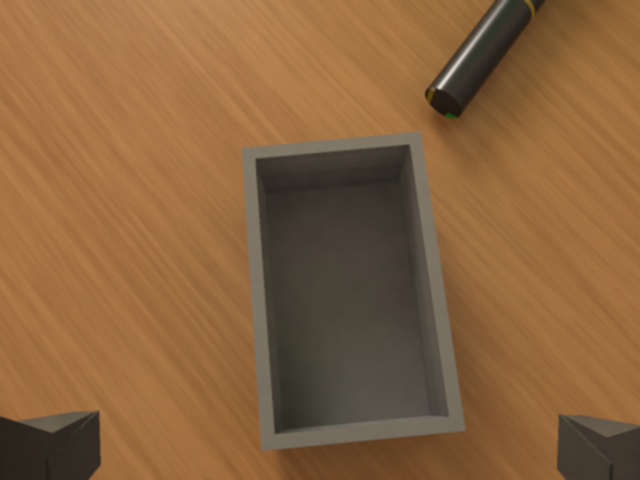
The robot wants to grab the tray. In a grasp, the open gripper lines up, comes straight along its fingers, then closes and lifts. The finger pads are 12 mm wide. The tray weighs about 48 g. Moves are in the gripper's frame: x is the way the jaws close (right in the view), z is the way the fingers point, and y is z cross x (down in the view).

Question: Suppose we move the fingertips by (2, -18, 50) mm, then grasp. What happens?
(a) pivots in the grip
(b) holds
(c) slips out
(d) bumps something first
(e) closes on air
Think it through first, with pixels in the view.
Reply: Open fingertips: (168, 312) and (504, 313)
Their height above the table: 33 mm
Way in: clear.
The fingers overlap it by 6 mm from their tips.
Width at the pads: 57 mm
Once gripped, the pads press on it head-on.
Weight: about 48 g
Center of mass: (344, 293)
The pads can hold that.
Answer: b
